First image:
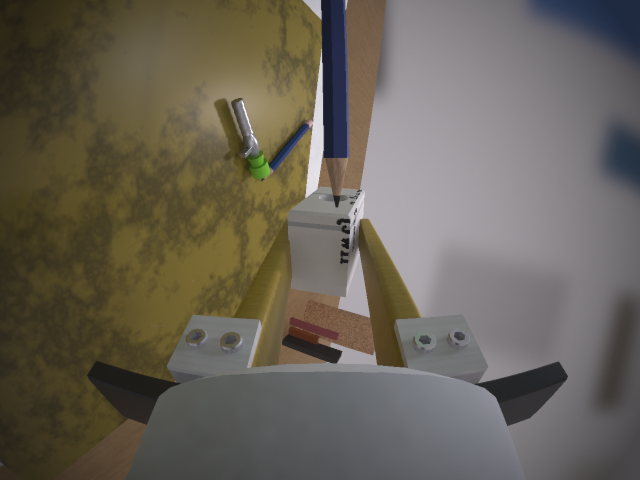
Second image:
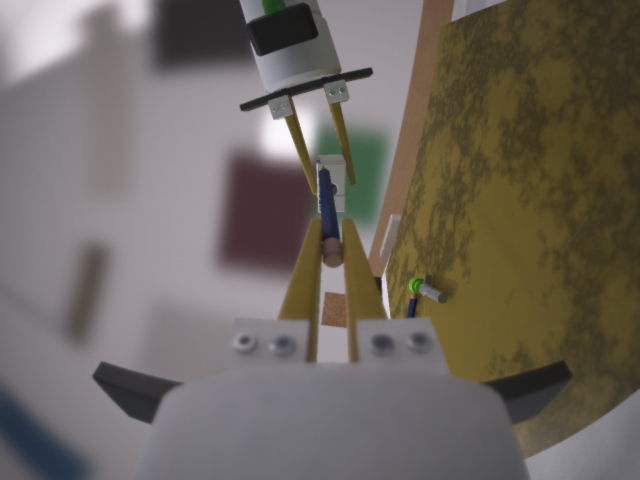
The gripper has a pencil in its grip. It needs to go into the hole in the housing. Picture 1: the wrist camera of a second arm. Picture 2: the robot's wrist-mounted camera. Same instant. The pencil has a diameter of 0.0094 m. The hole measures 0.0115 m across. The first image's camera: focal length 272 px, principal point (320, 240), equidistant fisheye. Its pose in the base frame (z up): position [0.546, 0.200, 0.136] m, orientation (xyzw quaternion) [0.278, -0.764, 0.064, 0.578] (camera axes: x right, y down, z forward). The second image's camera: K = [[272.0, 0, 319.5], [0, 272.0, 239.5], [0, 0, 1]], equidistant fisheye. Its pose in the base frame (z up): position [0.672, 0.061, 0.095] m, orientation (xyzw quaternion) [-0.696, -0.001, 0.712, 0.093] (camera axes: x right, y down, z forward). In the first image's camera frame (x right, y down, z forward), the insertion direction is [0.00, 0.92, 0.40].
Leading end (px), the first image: (336, 207)
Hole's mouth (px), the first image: (333, 197)
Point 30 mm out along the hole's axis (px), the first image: (334, 128)
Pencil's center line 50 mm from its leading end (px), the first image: (335, 68)
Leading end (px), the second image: (323, 166)
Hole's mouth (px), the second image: (330, 189)
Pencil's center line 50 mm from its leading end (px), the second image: (326, 192)
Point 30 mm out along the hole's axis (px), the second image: (331, 203)
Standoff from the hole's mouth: 2 mm
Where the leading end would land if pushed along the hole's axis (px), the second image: (323, 165)
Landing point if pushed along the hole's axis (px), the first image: (336, 213)

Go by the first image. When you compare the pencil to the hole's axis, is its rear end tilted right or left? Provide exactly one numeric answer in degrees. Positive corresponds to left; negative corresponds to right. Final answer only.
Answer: 1

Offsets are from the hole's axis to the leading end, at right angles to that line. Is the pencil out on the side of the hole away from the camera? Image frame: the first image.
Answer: No

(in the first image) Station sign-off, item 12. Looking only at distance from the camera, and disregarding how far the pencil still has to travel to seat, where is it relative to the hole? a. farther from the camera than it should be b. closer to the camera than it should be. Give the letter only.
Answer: b

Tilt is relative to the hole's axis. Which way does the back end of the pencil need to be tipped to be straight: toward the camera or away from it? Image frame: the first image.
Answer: The back end needs to be tipped toward the camera.

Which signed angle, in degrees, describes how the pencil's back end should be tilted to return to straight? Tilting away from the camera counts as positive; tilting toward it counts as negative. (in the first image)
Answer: -6°
